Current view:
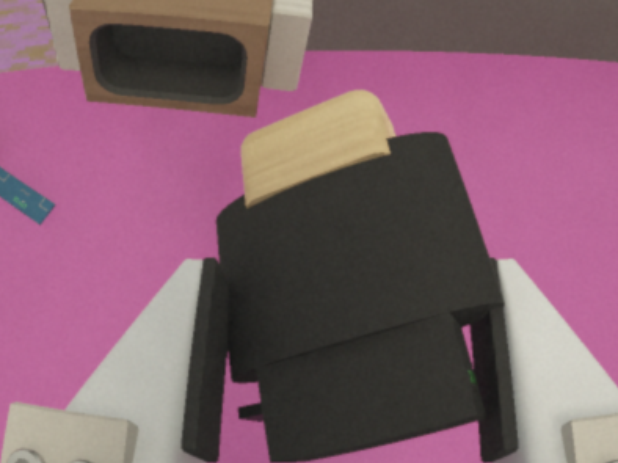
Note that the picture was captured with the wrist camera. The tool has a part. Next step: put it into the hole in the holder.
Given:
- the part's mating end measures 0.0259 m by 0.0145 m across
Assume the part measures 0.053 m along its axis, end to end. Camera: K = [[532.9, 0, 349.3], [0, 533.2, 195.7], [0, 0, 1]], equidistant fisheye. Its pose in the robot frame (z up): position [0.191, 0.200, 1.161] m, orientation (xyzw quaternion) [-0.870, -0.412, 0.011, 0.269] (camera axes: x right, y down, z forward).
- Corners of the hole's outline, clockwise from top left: [91, 26], [243, 39], [237, 103], [101, 90]
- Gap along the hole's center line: 9.7 mm
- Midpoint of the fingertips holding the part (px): [349, 277]
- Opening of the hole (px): [166, 65]
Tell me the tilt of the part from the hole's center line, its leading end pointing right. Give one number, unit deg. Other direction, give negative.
-10
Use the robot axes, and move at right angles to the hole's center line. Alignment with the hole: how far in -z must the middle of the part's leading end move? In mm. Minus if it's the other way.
-3.8
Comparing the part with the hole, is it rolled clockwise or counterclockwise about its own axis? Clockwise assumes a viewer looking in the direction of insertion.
Counterclockwise
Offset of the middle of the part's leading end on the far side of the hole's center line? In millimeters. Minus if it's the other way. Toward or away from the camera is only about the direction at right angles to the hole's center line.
+2.2
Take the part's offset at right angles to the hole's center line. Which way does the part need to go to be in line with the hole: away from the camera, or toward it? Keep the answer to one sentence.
It needs to go toward the camera.
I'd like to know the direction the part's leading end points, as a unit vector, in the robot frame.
[-0.84, 0.53, -0.08]
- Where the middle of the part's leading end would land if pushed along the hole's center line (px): [316, 95]
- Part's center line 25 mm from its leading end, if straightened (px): [315, 260]
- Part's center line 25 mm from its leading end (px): [341, 260]
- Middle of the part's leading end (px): [316, 133]
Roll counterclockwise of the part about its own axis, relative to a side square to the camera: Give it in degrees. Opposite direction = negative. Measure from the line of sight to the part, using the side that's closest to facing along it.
+17
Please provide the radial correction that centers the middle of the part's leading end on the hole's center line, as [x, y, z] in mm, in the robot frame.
[-19.1, -20.9, 3.8]
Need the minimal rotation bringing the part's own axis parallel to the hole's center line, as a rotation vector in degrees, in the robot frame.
[0, -1, -9]
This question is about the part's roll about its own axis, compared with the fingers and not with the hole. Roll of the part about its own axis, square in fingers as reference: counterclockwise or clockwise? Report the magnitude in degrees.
21° counterclockwise
